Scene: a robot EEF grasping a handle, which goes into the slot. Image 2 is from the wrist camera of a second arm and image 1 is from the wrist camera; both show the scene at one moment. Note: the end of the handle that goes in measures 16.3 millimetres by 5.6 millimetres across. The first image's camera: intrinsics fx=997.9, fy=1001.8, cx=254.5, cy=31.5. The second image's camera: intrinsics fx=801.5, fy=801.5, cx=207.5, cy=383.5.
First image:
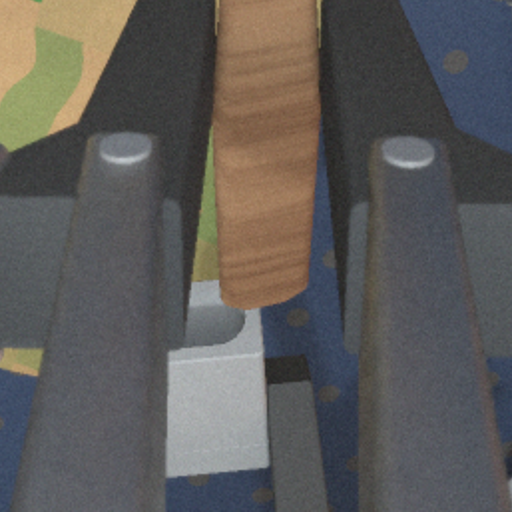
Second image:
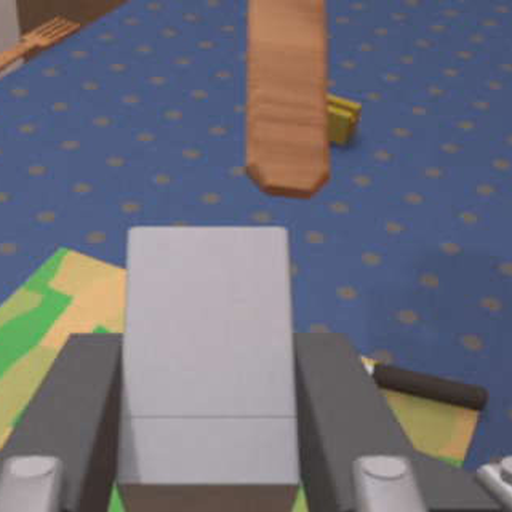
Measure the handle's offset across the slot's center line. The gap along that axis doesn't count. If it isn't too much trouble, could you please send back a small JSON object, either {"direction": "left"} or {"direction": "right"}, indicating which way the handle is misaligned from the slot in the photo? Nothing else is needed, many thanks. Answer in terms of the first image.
{"direction": "right"}

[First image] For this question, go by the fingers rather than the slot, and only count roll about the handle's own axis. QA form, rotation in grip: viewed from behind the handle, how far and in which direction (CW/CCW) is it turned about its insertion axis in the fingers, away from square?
15.6° CCW

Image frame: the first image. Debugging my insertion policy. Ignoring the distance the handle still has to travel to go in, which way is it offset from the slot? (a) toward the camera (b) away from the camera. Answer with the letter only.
a

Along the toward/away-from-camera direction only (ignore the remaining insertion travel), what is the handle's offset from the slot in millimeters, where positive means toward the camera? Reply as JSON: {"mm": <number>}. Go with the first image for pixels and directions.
{"mm": 4.3}

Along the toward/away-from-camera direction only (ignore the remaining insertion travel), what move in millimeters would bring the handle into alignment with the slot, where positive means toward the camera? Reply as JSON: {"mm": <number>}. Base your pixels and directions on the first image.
{"mm": -4.3}

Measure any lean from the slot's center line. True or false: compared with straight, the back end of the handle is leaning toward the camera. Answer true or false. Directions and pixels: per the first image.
true

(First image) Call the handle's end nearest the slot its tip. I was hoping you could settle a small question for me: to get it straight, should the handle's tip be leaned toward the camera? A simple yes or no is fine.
Yes

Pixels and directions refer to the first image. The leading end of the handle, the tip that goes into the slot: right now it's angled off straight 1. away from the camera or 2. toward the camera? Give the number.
1

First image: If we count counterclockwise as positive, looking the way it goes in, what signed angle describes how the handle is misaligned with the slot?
9.6°

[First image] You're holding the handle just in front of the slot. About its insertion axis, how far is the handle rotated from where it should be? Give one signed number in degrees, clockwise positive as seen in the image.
-9.6°

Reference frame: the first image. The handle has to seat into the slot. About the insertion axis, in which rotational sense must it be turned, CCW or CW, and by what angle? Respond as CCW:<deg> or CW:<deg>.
CW:9.6

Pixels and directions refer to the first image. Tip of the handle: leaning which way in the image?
Left

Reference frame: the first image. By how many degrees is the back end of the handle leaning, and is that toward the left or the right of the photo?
1.7°, toward the right.

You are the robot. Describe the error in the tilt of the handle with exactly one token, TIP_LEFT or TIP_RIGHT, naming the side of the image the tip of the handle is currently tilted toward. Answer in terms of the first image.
TIP_LEFT
